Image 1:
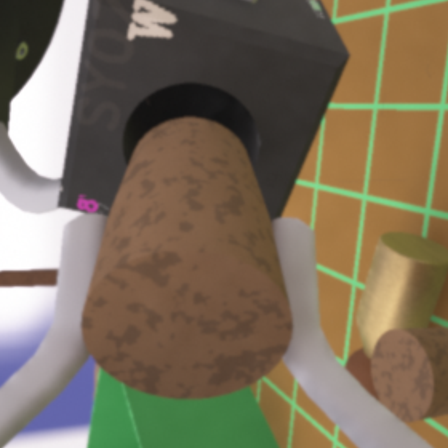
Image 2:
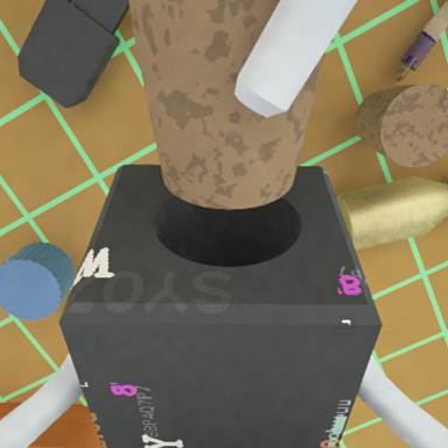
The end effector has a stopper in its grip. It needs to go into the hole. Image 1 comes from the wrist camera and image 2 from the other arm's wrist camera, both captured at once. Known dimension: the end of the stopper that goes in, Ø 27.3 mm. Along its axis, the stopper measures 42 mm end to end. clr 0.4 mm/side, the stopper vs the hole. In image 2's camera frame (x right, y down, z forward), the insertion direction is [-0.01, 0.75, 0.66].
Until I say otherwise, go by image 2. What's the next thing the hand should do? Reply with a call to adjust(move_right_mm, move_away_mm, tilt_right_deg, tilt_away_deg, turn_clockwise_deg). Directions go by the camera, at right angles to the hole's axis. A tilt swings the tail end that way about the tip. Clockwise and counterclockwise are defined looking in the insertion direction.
adjust(0.0, 0.0, 0, 0, 0)
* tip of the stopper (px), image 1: (190, 172)
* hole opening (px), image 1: (191, 147)
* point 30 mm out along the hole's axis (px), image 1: (189, 236)
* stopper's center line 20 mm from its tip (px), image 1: (189, 235)
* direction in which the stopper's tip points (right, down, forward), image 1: [0.00, -0.61, 0.79]
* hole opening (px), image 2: (227, 219)
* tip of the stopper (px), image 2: (228, 174)
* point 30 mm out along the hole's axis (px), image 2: (230, 47)
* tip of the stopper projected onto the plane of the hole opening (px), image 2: (227, 219)
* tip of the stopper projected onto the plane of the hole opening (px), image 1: (191, 147)
